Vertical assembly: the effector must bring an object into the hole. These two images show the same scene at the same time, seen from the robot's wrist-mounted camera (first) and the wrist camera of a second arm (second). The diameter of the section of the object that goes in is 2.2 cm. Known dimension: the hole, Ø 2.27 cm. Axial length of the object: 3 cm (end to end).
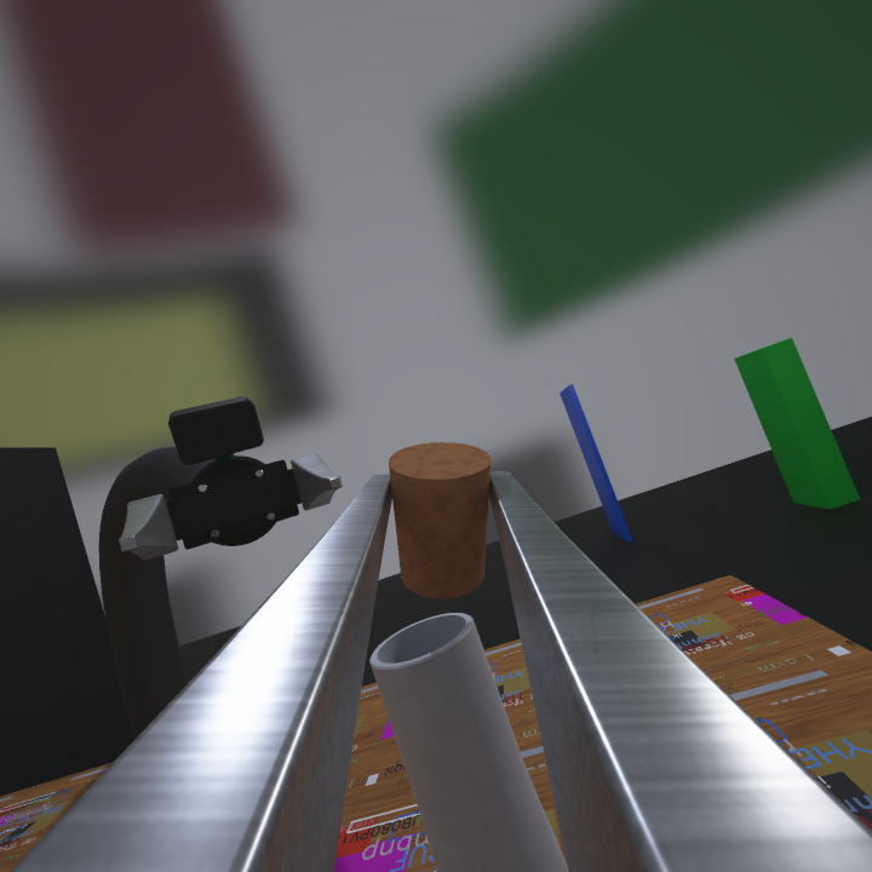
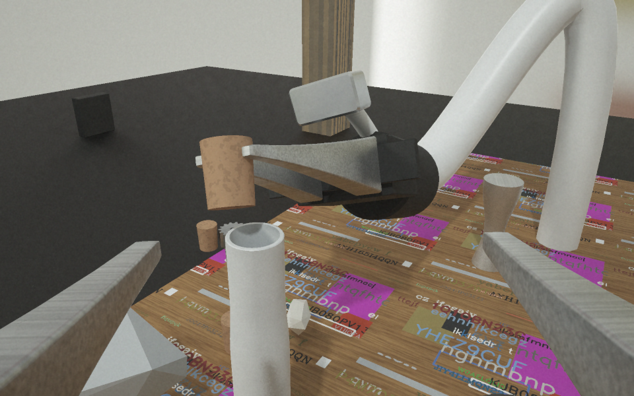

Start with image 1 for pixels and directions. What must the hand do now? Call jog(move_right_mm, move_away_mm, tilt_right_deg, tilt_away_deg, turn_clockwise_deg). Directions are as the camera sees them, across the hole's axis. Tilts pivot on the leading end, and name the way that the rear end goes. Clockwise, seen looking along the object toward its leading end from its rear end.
jog(-10.1, -1.0, -14, 25, 0)
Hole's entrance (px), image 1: (421, 637)
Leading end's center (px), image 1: (442, 571)
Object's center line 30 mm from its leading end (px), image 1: (439, 459)
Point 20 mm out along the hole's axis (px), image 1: (394, 558)
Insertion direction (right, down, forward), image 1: [0.34, 0.94, -0.07]
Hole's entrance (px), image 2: (254, 235)
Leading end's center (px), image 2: (231, 207)
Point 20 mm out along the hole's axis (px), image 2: (252, 194)
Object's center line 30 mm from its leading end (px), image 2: (226, 141)
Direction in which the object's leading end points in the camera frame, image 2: [0.10, 0.99, -0.06]
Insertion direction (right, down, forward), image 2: [-0.01, 0.91, 0.41]
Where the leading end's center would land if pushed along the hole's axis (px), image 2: (233, 232)
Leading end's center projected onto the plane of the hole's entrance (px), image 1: (459, 620)
